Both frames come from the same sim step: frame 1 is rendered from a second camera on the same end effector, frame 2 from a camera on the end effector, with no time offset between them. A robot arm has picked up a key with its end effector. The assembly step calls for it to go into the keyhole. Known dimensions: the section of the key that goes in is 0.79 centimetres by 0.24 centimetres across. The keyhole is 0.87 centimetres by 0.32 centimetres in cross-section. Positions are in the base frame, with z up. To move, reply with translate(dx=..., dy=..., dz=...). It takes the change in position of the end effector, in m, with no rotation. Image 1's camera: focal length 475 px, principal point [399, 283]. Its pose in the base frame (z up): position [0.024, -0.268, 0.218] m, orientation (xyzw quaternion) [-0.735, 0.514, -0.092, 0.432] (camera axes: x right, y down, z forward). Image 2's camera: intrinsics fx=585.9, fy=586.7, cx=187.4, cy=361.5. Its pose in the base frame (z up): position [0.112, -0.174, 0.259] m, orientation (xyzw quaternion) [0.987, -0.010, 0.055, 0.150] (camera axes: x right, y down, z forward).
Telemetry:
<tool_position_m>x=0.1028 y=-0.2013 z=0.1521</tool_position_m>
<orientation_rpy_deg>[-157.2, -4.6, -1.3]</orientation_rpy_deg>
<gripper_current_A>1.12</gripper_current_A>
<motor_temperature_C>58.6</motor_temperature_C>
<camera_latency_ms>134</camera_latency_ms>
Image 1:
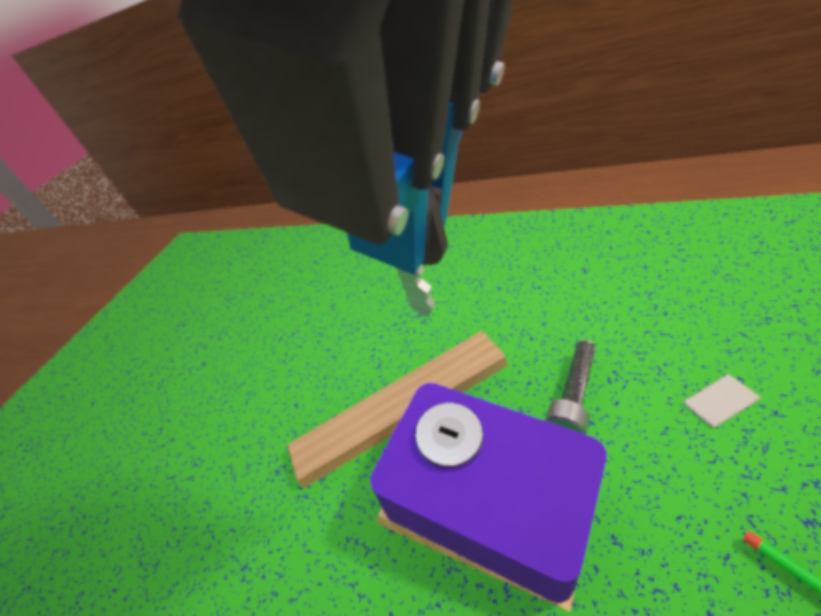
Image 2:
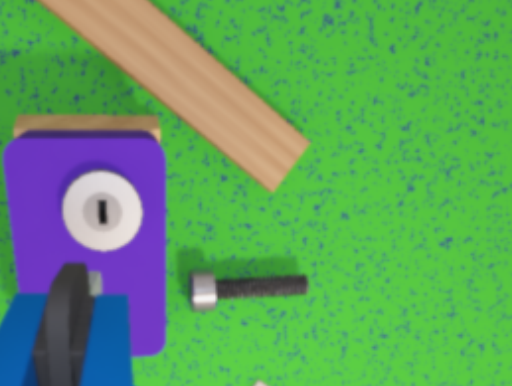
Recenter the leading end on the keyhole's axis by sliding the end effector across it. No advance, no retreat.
translate(dx=0.0000, dy=0.0002, dz=0.0000)
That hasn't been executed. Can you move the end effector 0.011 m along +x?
translate(dx=0.0110, dy=0.0000, dz=0.0000)
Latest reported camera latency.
134 ms
